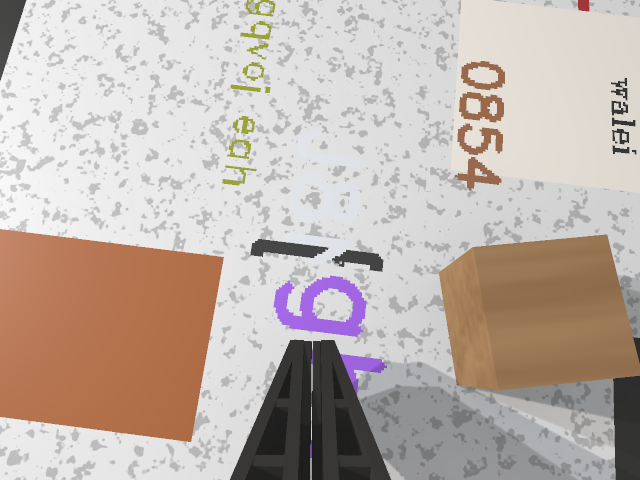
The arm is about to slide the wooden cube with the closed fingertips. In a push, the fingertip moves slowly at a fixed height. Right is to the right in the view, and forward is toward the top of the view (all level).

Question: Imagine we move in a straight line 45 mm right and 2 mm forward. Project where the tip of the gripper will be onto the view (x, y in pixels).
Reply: (502, 360)

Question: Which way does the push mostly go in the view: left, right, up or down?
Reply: right

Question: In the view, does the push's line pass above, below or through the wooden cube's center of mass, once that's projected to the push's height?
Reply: Below it

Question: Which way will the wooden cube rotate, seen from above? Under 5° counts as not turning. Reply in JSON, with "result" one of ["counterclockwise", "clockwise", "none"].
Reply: {"result": "counterclockwise"}
